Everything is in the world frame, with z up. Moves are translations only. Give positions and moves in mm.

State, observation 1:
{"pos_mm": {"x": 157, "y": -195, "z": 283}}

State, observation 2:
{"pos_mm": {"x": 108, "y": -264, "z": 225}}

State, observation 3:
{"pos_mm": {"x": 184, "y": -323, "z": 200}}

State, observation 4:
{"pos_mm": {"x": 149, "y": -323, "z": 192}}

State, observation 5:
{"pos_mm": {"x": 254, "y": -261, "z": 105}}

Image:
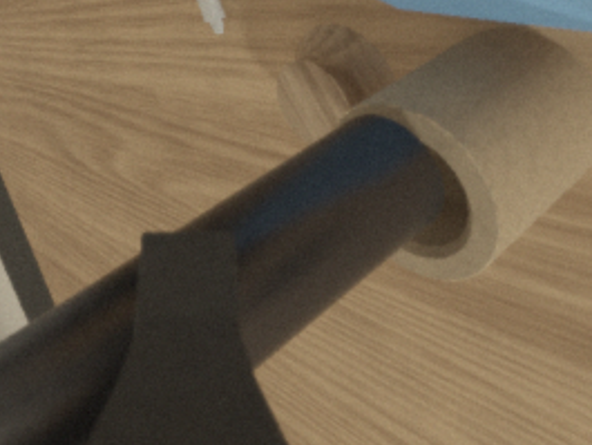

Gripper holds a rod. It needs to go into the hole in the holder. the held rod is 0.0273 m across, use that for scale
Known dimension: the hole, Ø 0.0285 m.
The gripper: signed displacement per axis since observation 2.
{"x": 146, "y": 3, "z": -120}
